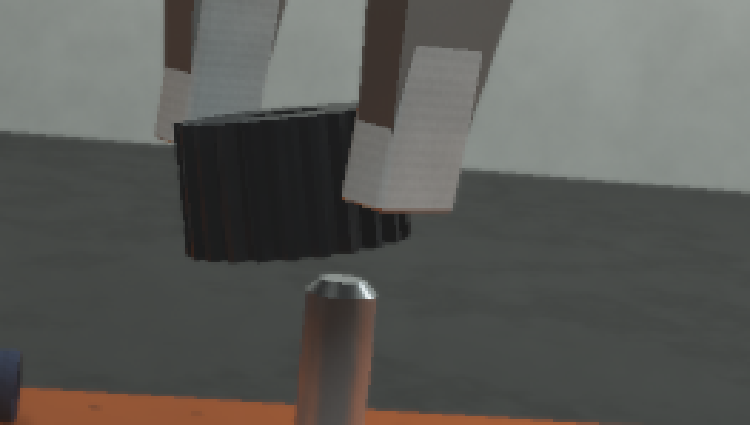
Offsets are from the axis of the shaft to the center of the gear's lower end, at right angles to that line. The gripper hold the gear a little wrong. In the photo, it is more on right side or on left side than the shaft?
Left side
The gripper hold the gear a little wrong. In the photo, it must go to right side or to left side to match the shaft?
Right side
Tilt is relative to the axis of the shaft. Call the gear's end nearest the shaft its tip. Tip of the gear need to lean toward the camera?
No
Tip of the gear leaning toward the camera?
Yes
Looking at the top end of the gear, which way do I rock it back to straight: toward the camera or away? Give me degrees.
Toward the camera, 2°
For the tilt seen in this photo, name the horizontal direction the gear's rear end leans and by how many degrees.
Left, 11°
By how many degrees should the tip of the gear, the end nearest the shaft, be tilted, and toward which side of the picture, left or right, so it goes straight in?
11° to the left
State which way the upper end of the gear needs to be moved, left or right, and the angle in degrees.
Right, 11 degrees
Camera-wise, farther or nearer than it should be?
Nearer
